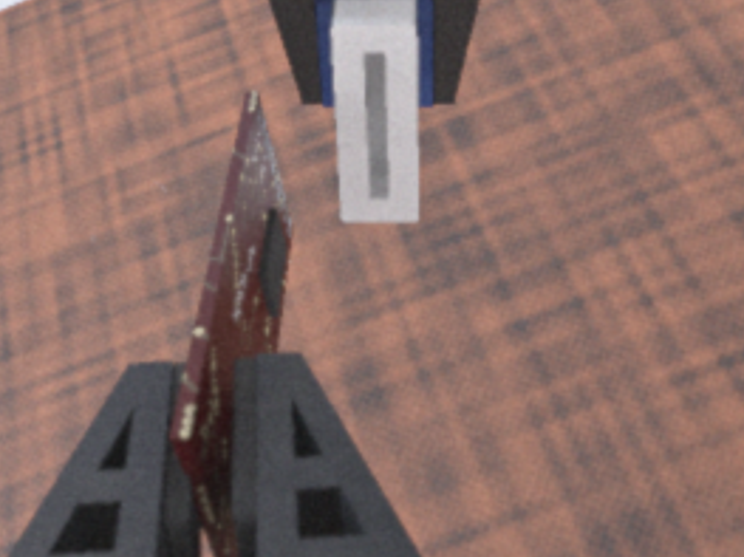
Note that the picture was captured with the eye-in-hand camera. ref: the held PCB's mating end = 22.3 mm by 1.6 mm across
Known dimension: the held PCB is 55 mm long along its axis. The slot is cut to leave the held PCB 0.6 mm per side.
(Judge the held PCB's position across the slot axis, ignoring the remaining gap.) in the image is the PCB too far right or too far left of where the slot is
too far left
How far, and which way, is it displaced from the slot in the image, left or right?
13.5 mm left
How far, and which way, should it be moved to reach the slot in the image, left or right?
13.5 mm right
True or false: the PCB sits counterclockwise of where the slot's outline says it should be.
True.
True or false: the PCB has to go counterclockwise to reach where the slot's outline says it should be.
False.
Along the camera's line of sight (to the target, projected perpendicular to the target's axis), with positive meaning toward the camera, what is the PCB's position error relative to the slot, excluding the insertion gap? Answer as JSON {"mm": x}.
{"mm": -3.7}
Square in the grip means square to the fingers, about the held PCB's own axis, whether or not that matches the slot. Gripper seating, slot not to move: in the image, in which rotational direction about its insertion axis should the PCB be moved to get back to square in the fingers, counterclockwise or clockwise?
Clockwise
